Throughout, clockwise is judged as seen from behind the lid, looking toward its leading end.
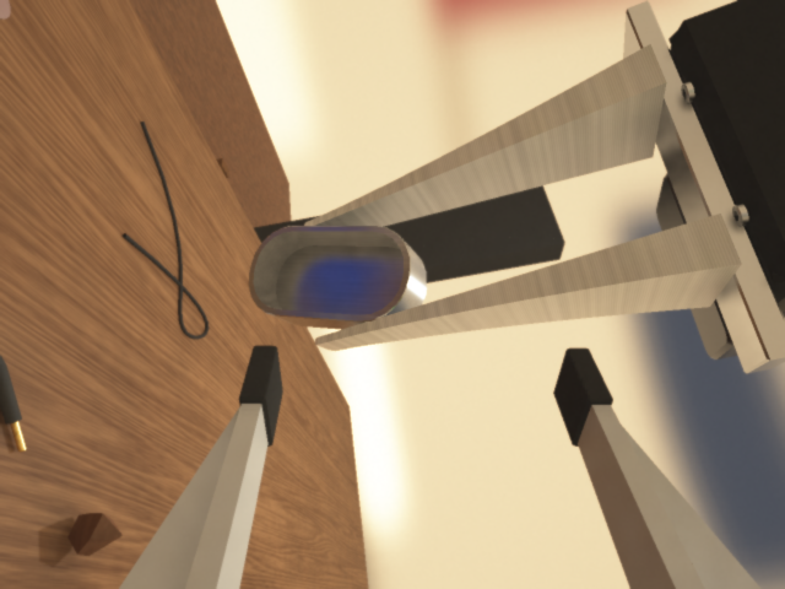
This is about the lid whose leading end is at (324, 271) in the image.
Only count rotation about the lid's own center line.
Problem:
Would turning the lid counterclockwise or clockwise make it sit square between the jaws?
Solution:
Clockwise
